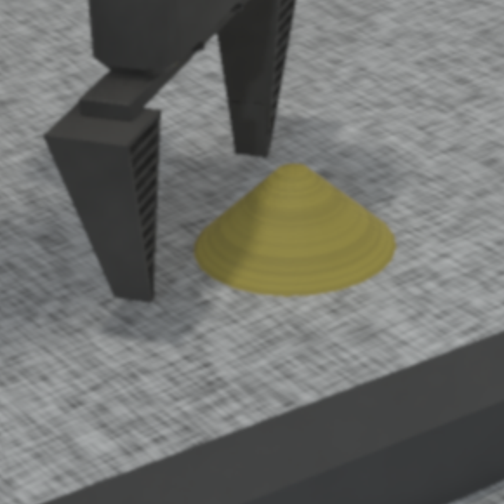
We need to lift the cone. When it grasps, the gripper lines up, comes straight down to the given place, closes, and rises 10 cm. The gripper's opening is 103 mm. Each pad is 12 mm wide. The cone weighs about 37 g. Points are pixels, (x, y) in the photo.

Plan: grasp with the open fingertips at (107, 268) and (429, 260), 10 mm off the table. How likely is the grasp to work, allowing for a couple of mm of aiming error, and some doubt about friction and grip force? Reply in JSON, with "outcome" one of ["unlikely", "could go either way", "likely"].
{"outcome": "unlikely"}
